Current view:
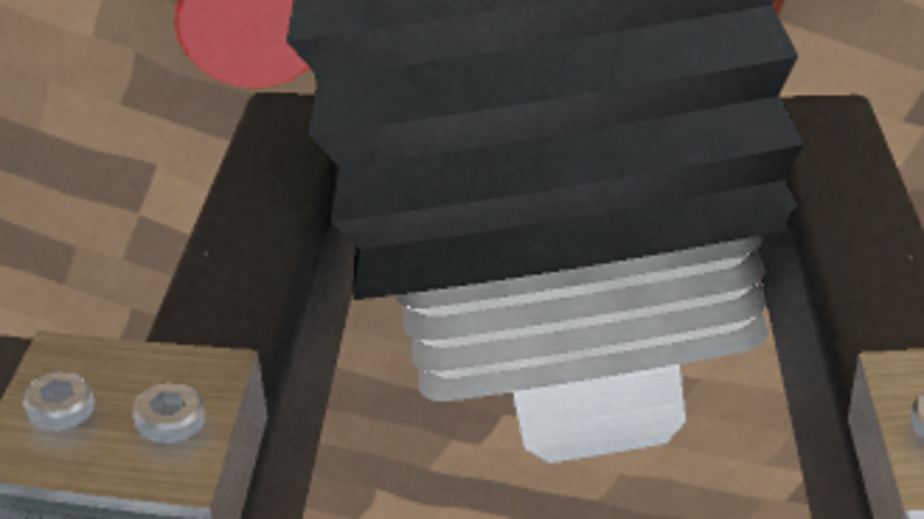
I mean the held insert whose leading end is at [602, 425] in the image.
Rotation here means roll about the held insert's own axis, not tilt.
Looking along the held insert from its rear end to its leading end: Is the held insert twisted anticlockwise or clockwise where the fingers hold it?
anticlockwise
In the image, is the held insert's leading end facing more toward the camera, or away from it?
away
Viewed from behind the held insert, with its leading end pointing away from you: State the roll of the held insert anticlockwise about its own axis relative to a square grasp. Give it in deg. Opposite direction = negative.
+6
